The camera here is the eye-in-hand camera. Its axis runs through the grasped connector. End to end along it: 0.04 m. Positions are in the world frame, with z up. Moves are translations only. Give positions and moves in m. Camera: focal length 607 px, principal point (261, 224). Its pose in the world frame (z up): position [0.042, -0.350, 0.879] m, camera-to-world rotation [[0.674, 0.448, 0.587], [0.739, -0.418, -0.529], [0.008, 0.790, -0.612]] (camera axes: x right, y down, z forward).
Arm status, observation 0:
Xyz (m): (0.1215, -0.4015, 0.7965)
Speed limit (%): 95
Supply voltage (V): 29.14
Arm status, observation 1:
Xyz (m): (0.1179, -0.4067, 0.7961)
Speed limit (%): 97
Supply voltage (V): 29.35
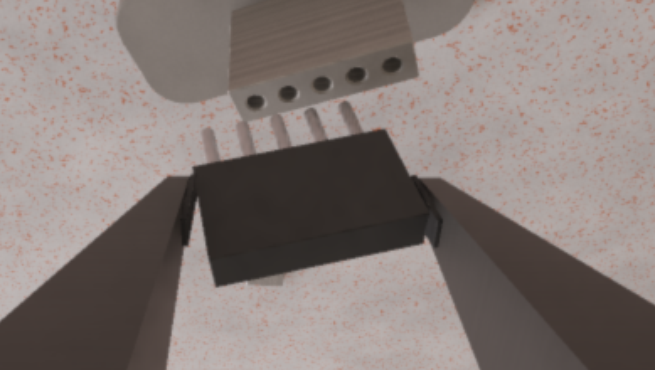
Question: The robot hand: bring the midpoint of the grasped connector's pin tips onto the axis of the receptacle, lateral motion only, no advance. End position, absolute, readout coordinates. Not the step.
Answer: (0.1215, -0.3956, 0.7961)
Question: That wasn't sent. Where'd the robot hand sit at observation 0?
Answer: (0.1215, -0.4015, 0.7965)
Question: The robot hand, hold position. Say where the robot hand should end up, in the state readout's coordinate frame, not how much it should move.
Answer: (0.1179, -0.4067, 0.7961)
